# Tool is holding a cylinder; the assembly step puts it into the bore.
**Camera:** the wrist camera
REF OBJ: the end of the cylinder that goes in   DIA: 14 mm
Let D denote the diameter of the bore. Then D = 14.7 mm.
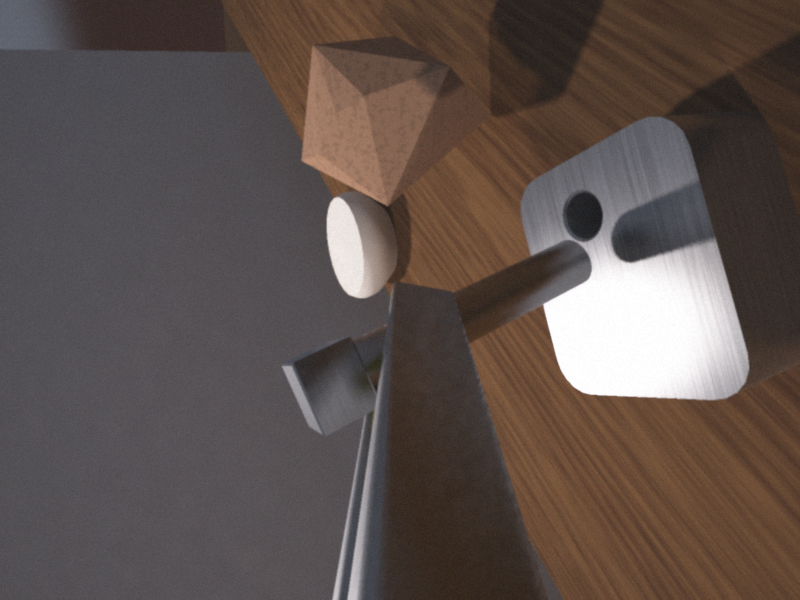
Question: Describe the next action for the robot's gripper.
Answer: Tilt the cylinder's rear end 11 deg up in the image, pivoting on its tip. Shift the cylinder 13.1 mm up in the image and 4.9 mm away from the camera. Then push it straight in.

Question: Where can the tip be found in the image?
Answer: (574, 261)

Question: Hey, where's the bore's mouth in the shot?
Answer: (581, 216)

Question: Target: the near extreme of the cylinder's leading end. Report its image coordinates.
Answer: (590, 259)

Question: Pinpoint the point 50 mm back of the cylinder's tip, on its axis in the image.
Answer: (437, 329)

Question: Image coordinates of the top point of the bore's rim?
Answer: (577, 193)

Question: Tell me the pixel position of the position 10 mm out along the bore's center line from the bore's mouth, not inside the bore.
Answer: (558, 220)

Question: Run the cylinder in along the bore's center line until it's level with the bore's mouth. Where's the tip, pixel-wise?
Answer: (601, 255)
